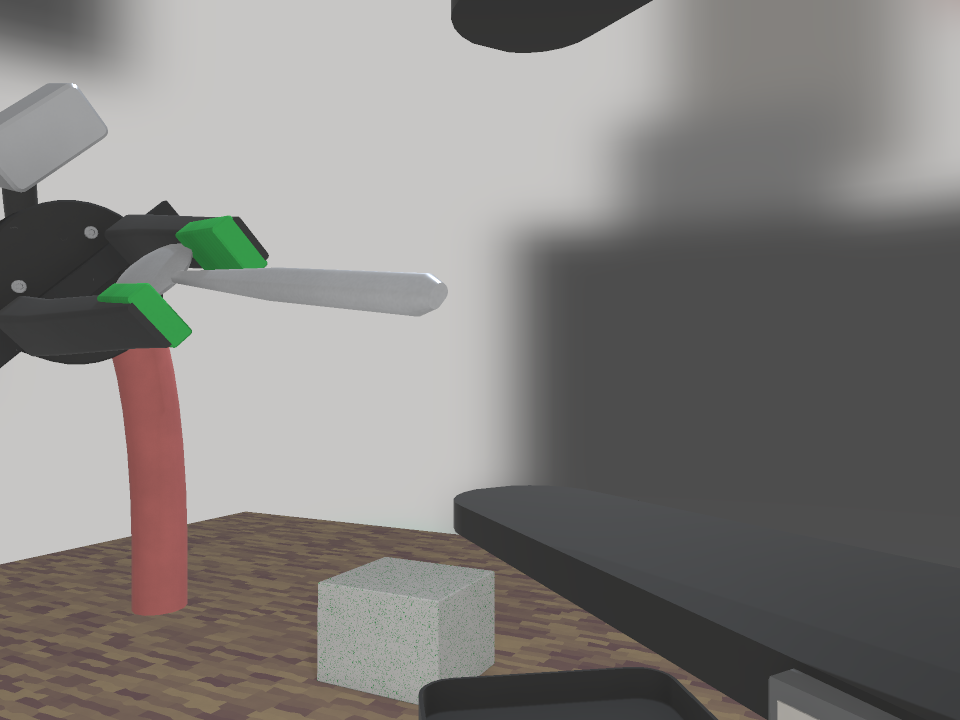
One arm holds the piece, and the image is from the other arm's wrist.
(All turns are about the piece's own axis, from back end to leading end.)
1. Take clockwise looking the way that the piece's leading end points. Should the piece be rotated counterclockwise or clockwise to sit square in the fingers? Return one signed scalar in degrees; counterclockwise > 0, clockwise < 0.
6
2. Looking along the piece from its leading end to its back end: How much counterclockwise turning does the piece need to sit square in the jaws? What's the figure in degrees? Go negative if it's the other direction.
-6
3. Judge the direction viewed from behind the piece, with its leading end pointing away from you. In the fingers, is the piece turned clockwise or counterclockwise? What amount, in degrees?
clockwise, 6°
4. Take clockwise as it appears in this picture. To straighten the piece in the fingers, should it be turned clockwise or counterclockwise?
clockwise
